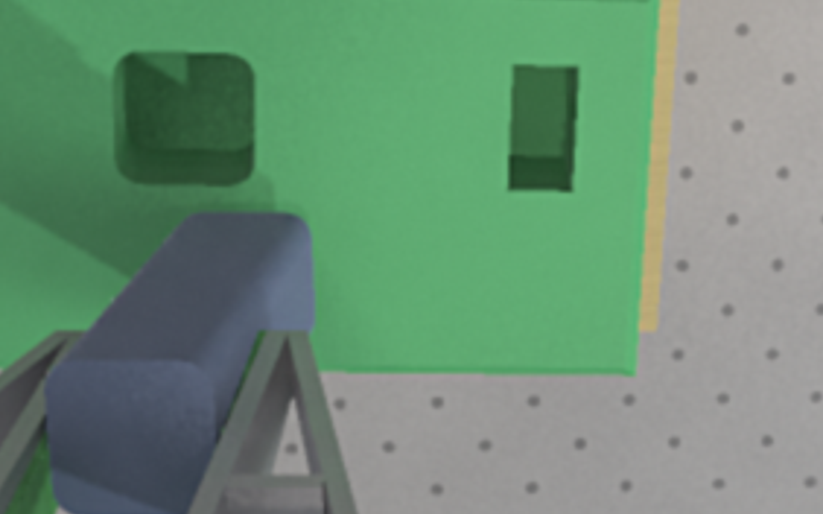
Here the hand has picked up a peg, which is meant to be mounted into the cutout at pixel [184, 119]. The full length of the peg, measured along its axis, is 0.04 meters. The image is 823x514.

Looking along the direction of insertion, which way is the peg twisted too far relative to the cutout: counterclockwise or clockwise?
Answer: counterclockwise
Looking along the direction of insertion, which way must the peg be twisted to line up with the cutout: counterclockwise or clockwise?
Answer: clockwise
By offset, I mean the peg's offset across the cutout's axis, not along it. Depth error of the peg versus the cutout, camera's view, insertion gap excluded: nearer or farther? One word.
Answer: farther
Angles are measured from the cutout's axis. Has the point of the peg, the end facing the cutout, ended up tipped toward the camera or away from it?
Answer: Away from it
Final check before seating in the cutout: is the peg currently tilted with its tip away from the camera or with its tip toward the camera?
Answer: It is tilted with its tip 3° away from the camera.
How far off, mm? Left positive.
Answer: -7 mm
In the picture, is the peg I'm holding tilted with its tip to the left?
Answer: No
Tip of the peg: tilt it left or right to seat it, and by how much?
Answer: Left by 9°
